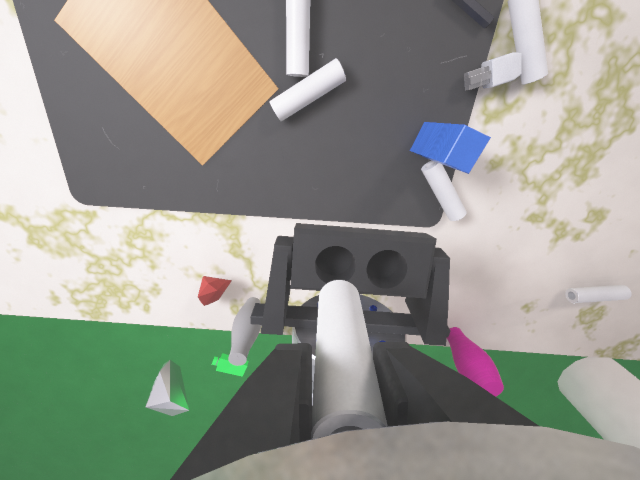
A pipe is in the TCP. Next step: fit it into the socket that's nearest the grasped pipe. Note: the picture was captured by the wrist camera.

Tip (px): (339, 298)
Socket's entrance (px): (335, 265)
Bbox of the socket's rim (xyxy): [314, 245, 355, 284]
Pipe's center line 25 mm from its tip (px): (342, 340)
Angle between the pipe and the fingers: 7°
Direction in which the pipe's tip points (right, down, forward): [0.03, -0.31, 0.95]
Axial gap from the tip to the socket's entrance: 28.8 mm
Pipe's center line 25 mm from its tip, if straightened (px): (345, 334)
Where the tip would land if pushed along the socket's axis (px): (334, 272)

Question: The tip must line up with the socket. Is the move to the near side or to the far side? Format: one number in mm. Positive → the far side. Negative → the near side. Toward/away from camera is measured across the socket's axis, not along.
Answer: -3.5

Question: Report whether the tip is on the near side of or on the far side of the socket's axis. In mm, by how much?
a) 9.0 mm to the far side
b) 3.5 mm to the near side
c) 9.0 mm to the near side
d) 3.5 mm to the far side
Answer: d

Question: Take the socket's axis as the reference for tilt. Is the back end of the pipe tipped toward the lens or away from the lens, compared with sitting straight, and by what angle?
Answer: Away from the lens, 4°

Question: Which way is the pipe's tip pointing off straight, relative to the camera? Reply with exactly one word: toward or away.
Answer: toward
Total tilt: 5°
